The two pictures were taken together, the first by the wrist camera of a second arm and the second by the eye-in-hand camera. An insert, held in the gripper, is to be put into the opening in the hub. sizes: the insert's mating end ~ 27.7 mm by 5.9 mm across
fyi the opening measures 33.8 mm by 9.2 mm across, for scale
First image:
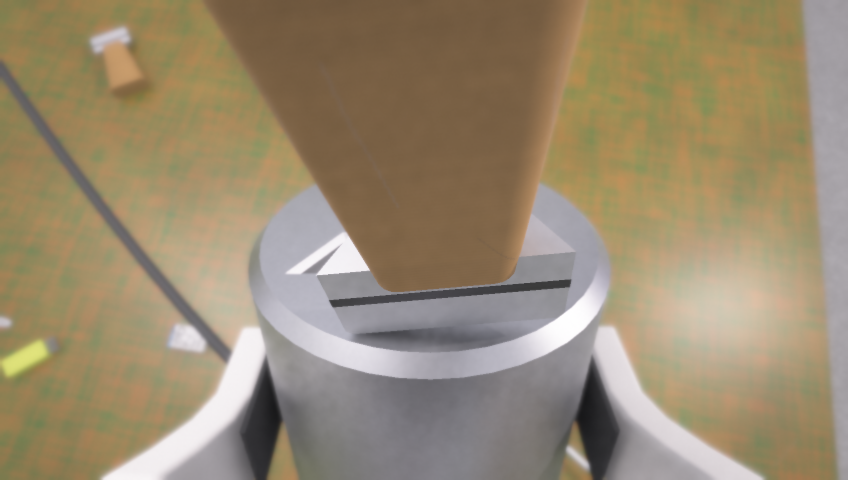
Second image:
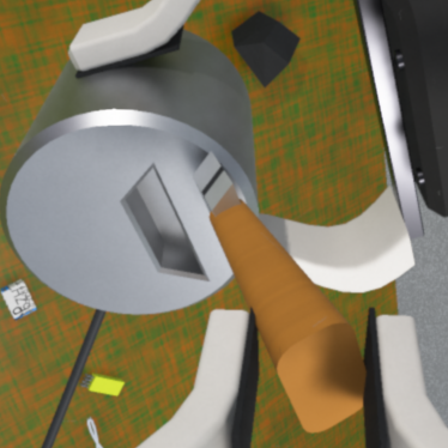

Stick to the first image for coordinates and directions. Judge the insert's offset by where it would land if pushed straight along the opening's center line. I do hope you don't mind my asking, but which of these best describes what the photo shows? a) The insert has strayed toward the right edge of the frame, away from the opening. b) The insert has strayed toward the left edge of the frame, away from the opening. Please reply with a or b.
a
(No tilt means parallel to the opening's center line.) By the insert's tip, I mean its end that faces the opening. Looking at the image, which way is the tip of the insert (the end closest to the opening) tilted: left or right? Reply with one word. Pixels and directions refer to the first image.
right
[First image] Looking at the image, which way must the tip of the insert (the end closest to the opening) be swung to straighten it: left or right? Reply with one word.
left
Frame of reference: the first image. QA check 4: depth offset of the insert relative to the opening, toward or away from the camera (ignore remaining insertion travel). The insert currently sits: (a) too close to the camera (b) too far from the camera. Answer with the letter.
a
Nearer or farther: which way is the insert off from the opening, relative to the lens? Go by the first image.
Nearer
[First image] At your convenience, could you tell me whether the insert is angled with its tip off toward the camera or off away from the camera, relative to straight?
Away
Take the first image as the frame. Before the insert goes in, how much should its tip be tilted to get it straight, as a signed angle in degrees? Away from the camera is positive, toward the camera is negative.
-18°
